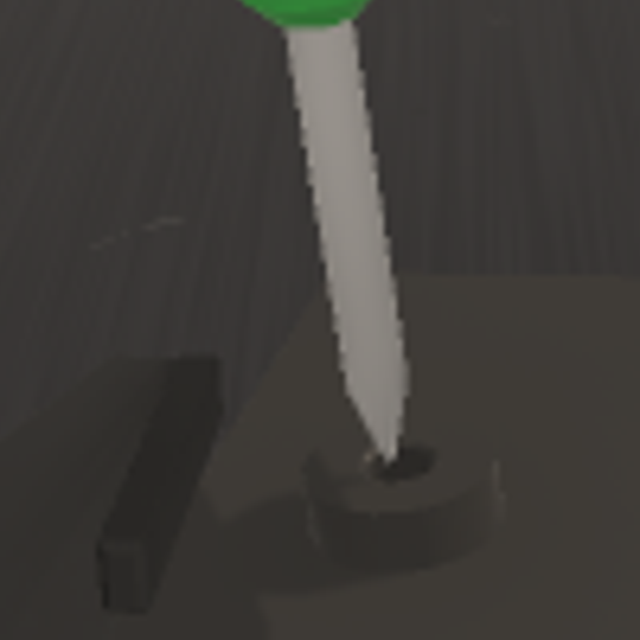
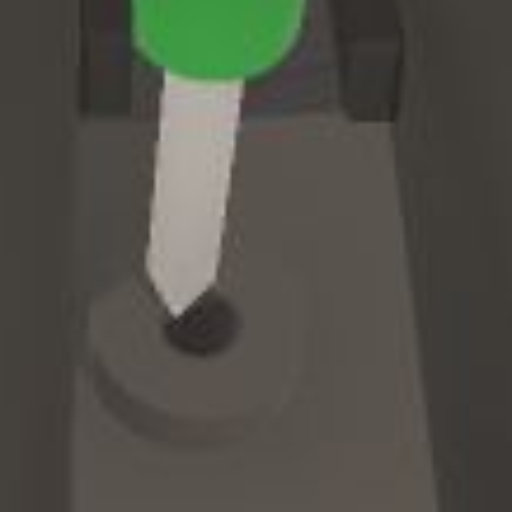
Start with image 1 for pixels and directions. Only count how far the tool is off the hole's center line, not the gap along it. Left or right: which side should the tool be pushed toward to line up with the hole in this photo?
right
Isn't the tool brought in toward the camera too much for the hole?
Yes
